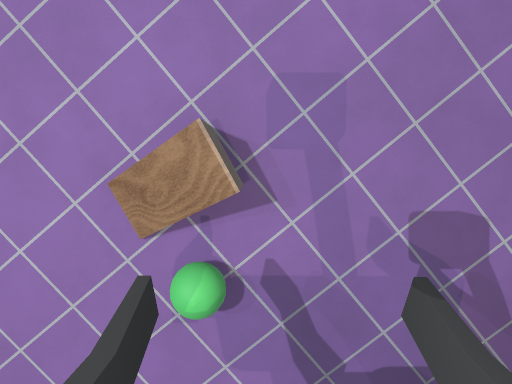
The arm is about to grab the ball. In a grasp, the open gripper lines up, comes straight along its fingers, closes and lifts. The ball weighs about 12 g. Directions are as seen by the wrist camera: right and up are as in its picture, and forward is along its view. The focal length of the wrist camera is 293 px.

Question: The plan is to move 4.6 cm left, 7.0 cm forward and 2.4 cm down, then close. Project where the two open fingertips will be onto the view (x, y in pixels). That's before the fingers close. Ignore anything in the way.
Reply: (119, 294) and (271, 294)

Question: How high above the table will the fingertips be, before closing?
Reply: 1.9 cm

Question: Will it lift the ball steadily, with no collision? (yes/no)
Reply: yes
